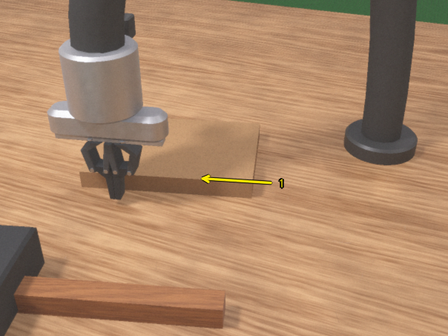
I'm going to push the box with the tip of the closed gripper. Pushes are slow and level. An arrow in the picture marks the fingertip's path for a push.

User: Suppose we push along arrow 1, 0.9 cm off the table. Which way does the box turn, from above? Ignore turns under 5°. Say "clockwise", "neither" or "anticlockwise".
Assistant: clockwise

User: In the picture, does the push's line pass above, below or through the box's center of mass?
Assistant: Below it

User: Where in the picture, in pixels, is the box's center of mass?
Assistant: (176, 153)

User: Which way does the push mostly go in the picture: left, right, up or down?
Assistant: left

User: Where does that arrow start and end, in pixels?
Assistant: From (270, 182) to (202, 178)
